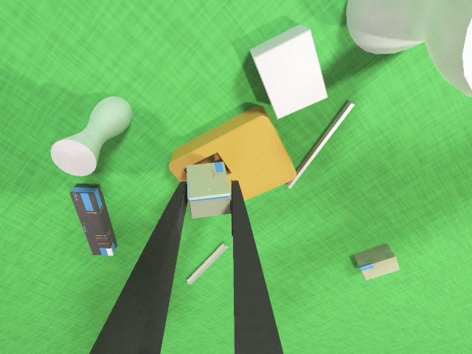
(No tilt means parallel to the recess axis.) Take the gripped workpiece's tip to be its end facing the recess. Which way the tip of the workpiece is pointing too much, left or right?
It points too much to the left.

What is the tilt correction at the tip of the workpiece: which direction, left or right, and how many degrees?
Right, 8°

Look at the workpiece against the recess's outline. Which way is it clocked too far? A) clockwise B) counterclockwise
A

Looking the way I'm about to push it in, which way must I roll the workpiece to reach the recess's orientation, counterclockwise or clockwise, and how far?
Counterclockwise, 28°.

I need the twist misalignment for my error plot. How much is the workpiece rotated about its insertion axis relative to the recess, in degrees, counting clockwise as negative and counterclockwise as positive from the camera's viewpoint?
-28°
